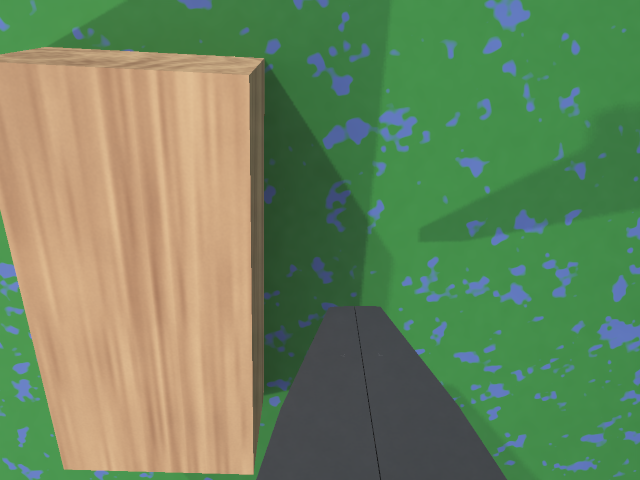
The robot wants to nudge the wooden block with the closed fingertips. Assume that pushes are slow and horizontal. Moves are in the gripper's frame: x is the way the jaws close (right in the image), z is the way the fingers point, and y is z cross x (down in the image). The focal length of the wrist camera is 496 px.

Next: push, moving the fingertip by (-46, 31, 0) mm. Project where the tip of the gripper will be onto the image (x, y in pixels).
(207, 396)

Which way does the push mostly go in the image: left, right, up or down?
left

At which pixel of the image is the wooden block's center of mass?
(157, 277)

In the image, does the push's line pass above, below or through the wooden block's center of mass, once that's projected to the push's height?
Below it

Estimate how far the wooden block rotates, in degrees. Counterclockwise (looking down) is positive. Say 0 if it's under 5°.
-19
